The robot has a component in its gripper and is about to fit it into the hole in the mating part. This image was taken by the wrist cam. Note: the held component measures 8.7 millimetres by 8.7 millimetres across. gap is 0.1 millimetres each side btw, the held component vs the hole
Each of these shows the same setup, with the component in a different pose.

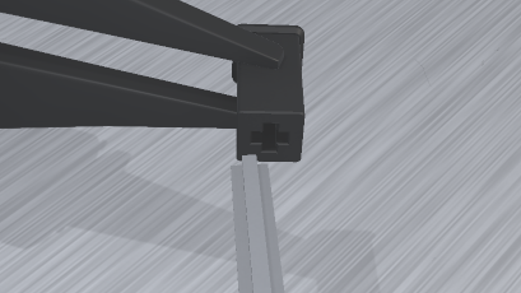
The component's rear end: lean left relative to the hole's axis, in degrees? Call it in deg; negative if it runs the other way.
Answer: -3
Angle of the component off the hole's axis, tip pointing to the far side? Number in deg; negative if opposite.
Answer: 9
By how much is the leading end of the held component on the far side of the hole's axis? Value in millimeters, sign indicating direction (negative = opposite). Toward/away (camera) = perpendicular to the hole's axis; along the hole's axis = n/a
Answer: 1.3
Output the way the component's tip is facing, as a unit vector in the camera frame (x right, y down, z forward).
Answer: [-0.10, -0.60, 0.79]

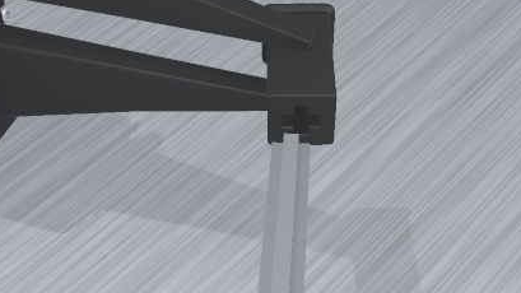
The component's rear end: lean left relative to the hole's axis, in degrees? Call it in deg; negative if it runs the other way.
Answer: 4
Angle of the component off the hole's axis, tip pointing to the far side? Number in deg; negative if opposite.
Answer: 6
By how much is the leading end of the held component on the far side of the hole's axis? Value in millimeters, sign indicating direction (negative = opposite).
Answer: -0.2
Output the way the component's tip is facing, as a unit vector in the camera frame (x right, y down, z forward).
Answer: [0.04, -0.68, 0.73]

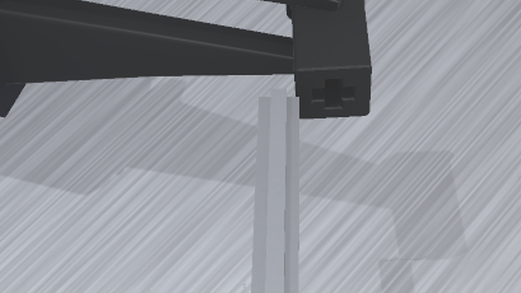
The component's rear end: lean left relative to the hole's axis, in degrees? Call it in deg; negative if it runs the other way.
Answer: 2
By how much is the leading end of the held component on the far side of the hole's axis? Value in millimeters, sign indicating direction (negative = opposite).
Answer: 1.2
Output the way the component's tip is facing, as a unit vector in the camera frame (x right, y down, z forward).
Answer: [0.01, -0.83, 0.56]

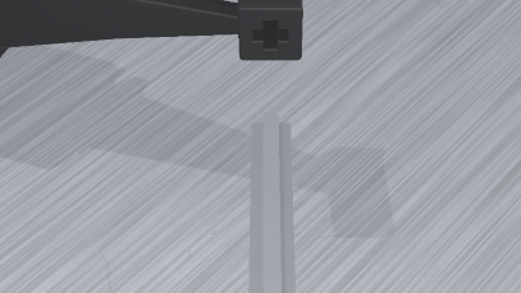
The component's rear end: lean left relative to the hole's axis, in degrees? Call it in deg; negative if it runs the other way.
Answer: 0
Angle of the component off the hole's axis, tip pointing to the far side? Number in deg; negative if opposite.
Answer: 0
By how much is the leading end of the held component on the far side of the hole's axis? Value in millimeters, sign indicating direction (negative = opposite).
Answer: 0.0
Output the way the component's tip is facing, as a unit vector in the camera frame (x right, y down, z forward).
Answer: [-0.02, -0.75, 0.66]
